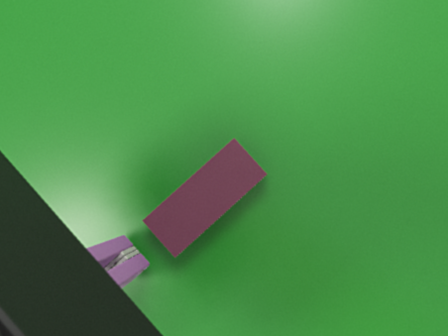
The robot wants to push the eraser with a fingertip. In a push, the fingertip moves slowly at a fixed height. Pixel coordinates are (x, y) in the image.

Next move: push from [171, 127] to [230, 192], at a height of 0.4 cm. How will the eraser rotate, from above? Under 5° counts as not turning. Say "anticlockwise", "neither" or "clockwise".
clockwise
